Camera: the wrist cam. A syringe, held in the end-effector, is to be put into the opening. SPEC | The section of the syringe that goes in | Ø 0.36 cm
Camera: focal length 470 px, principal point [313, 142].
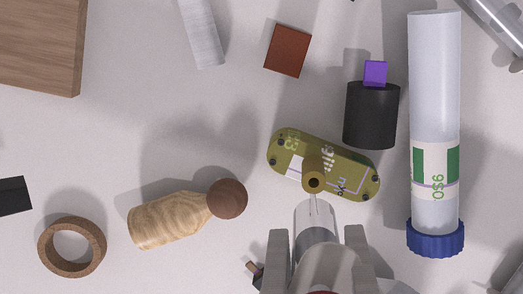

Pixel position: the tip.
[312, 195]
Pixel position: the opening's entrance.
[313, 182]
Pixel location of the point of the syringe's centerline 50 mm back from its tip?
[316, 250]
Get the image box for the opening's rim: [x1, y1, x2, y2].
[308, 177, 319, 187]
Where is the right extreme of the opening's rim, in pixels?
[319, 182]
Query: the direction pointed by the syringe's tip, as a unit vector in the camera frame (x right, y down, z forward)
[-0.03, -0.30, 0.95]
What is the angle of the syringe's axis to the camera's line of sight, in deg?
24°
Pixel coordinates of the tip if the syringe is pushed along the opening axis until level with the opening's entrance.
[311, 175]
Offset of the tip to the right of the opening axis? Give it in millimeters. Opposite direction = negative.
-0.9
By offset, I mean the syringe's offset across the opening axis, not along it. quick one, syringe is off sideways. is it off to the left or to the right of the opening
to the left
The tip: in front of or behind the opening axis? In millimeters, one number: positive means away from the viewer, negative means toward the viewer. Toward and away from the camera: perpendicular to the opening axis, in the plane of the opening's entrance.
-4.4
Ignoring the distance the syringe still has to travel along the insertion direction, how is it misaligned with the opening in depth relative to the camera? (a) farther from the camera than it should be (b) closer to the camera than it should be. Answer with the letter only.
b
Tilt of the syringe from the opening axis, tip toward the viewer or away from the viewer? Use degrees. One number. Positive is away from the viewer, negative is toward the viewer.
0
